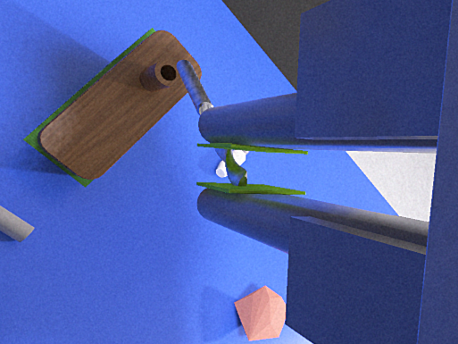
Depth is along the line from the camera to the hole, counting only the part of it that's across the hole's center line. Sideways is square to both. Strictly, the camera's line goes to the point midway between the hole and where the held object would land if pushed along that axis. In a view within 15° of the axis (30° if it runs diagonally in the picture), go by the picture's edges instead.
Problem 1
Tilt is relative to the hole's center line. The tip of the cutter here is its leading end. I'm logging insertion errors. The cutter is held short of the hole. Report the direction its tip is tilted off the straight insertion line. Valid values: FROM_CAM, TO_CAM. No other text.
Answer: FROM_CAM
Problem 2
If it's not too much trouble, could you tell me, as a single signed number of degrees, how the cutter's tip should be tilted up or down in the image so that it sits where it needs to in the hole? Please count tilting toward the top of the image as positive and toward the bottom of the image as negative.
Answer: -26.0°
